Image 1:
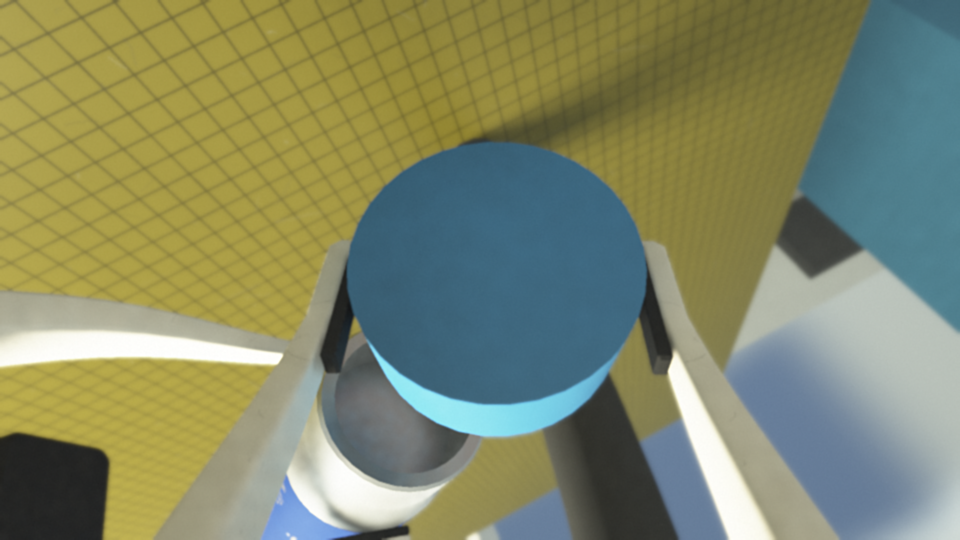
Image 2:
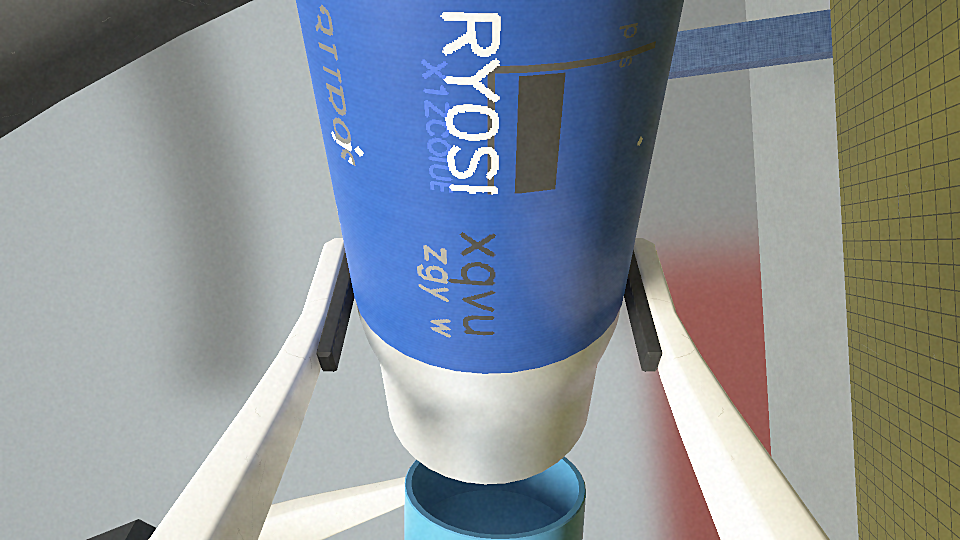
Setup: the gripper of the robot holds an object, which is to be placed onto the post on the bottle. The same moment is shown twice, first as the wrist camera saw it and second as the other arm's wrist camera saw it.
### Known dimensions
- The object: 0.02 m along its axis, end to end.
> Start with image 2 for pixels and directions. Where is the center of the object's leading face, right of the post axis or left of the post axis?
right

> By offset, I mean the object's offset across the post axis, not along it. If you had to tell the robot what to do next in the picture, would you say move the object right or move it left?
I'd say move it left.

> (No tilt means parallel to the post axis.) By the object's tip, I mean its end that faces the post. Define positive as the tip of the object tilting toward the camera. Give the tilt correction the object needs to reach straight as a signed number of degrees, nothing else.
27

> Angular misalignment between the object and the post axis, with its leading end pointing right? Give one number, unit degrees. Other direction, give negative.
1

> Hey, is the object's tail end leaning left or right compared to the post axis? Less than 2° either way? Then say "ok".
ok

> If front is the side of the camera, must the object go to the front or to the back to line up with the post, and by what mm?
To the front, 4 mm.
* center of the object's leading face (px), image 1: x=496, y=310
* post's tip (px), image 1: x=407, y=399
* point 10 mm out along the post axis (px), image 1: x=422, y=382
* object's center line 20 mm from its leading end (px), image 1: x=496, y=257
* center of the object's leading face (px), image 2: x=495, y=479
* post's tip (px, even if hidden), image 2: x=488, y=394
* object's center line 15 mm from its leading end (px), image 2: x=493, y=531
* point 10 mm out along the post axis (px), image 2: x=488, y=424
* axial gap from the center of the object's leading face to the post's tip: 39 mm
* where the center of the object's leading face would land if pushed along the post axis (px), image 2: x=496, y=378
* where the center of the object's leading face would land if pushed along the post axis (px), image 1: x=423, y=391
